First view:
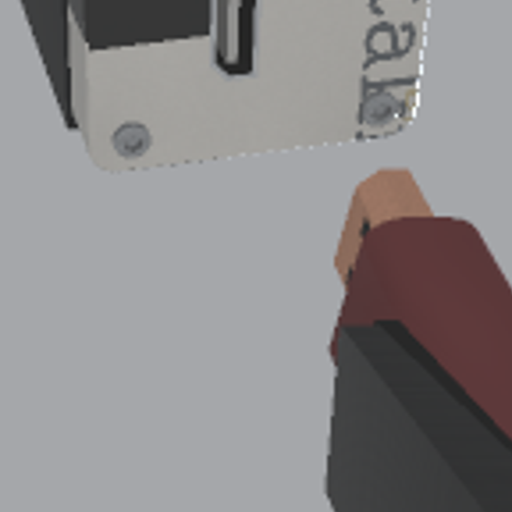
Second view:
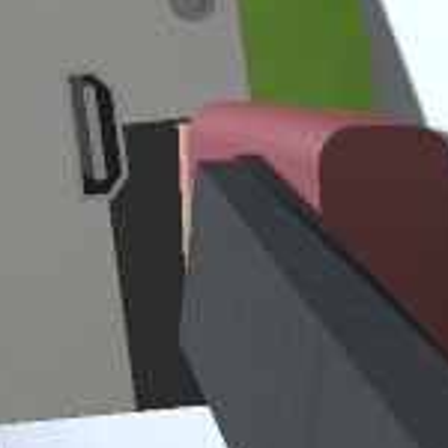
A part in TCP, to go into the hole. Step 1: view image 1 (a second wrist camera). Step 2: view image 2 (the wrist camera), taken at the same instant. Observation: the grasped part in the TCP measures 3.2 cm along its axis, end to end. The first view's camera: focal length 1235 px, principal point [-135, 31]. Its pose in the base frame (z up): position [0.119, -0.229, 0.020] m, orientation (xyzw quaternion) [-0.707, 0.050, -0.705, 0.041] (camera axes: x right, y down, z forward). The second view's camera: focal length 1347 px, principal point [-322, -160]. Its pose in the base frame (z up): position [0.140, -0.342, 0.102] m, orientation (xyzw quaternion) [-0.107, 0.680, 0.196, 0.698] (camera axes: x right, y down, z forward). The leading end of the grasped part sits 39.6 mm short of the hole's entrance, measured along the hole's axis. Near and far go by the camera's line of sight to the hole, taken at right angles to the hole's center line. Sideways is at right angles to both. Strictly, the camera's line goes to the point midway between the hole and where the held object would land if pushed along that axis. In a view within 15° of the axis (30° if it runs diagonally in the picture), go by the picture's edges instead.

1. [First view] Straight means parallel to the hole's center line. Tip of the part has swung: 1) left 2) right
2

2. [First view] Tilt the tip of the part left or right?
Left

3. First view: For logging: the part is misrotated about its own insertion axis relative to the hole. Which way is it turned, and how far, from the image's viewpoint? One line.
clockwise 7 degrees

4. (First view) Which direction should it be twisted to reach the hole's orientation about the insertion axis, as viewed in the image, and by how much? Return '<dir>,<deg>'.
counterclockwise,7

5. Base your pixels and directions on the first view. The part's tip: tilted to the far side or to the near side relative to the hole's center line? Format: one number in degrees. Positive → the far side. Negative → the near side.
-2
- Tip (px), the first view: [366, 223]
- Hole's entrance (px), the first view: [235, 26]
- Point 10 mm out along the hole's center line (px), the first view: [262, 67]
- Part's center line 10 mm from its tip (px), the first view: [403, 299]
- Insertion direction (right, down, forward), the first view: [-0.06, -0.48, 0.87]
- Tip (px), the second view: [205, 201]
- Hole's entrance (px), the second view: [96, 134]
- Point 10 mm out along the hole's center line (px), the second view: [118, 148]
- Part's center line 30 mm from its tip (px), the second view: [378, 255]
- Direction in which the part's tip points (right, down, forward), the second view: [-0.01, 0.14, 0.99]
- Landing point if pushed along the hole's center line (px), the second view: [96, 133]
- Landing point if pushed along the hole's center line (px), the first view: [235, 27]
